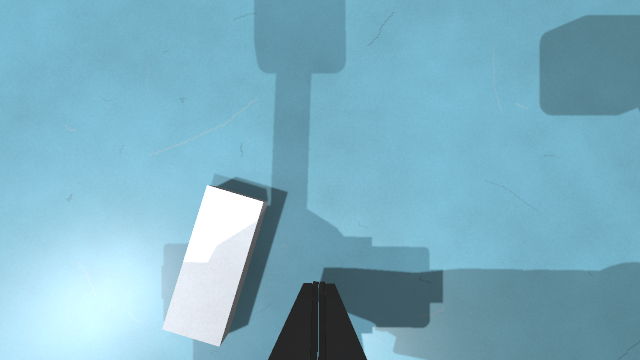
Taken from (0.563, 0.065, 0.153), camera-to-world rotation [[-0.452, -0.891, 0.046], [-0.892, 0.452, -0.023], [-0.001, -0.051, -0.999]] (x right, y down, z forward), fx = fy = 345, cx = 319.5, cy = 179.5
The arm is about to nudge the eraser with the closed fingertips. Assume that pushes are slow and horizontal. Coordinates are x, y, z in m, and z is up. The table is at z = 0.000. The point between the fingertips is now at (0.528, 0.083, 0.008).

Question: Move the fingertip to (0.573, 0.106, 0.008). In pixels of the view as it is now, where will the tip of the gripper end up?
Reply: (220, 220)

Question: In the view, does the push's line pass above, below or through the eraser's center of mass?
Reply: Above it

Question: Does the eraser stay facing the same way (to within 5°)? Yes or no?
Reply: No
